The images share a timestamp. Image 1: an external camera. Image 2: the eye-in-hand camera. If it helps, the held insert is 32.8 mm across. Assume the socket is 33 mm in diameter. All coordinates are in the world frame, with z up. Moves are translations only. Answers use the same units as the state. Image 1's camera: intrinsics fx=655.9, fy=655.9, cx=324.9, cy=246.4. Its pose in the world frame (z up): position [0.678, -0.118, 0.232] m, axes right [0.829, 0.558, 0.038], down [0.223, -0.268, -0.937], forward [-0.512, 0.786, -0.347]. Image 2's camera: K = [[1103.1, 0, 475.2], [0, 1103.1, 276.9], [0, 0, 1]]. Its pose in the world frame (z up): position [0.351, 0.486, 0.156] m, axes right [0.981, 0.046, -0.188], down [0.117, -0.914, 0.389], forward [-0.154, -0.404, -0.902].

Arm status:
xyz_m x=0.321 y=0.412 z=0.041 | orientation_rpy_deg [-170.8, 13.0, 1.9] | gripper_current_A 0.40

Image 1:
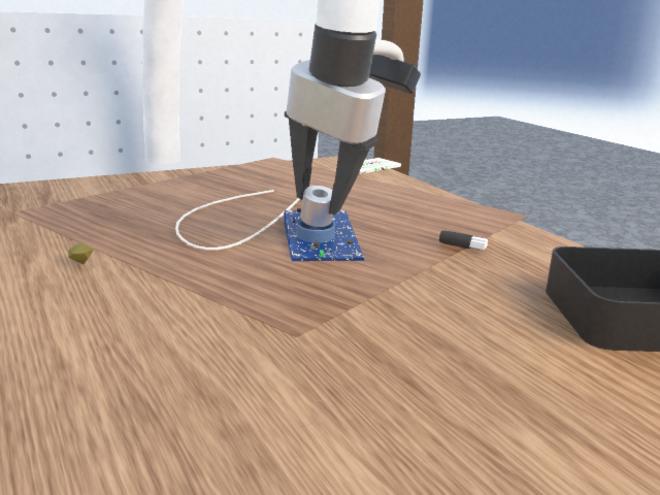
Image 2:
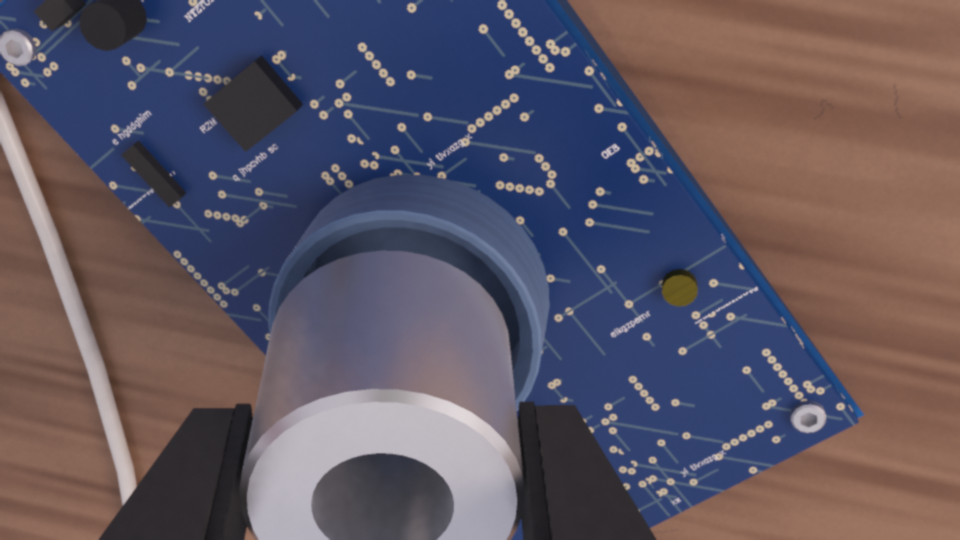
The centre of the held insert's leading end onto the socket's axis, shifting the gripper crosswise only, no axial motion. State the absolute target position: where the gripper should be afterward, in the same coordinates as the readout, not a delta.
x=0.322 y=0.411 z=0.041
